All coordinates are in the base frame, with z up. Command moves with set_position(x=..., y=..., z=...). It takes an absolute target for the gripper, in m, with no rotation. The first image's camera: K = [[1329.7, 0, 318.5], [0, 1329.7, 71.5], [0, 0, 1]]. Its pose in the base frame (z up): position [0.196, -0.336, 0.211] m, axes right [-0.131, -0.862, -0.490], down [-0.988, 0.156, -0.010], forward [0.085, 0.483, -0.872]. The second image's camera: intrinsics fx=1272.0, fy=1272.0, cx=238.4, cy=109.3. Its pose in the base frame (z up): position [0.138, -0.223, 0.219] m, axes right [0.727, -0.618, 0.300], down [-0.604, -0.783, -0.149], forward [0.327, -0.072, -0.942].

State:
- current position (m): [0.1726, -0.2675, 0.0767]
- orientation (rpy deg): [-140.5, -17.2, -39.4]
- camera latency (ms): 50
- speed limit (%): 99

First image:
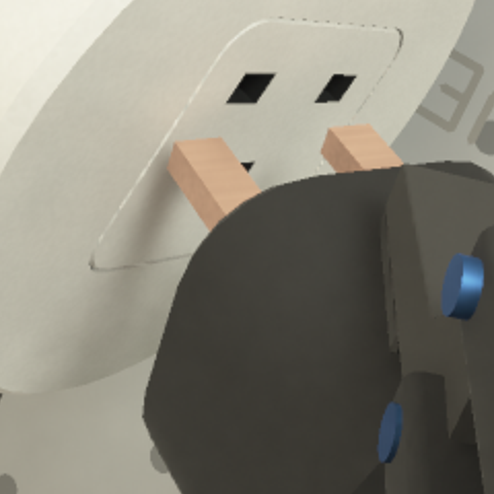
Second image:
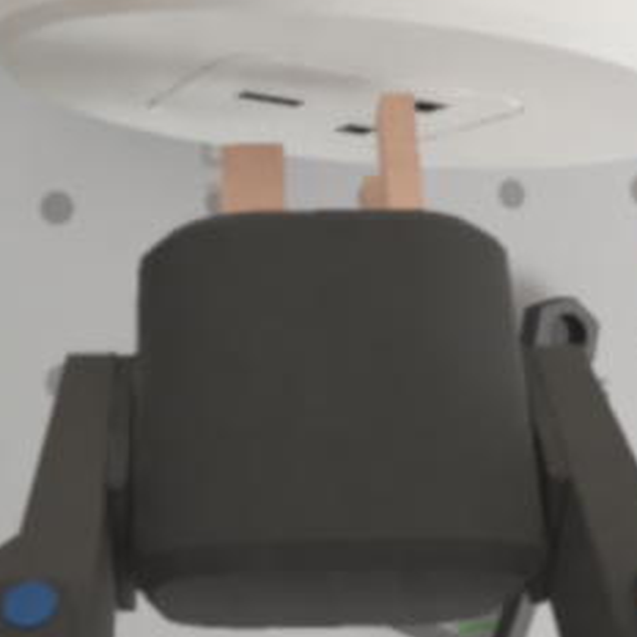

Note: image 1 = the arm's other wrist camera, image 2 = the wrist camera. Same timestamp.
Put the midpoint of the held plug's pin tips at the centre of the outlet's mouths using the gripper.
set_position(x=0.1800, y=-0.2655, z=0.0700)
